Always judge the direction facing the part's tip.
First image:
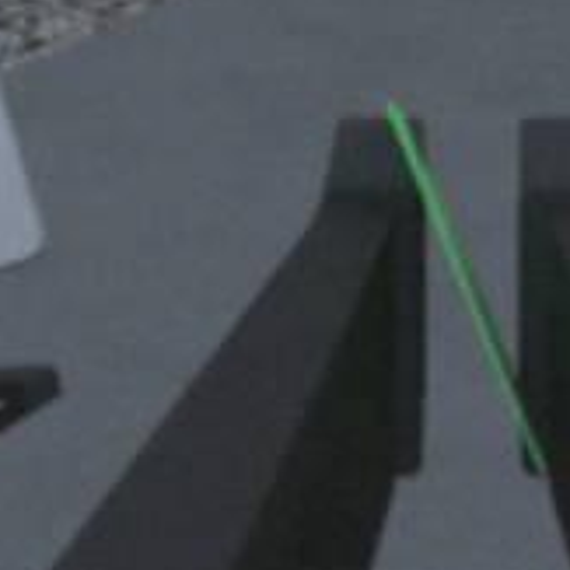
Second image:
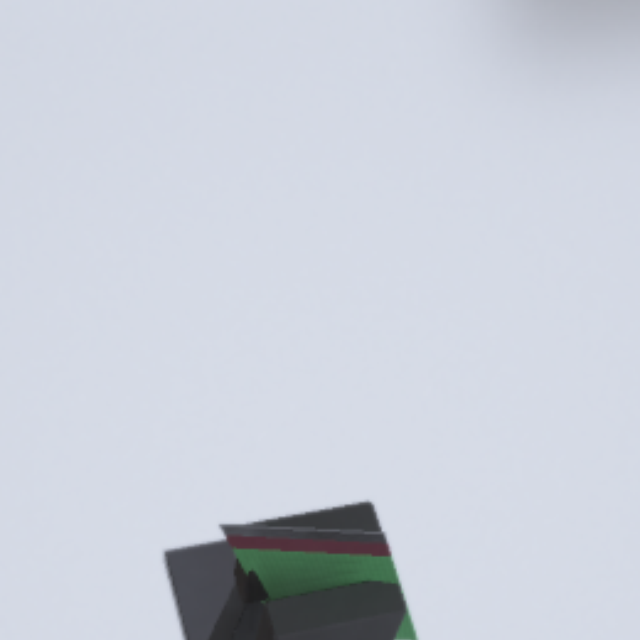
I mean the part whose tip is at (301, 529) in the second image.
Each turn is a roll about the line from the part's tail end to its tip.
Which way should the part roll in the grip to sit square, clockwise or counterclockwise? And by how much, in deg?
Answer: 23° counterclockwise
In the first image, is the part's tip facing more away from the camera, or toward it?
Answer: Away
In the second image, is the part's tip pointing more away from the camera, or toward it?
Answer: Toward
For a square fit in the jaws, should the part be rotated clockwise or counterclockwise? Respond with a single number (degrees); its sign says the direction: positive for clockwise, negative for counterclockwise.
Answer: -23
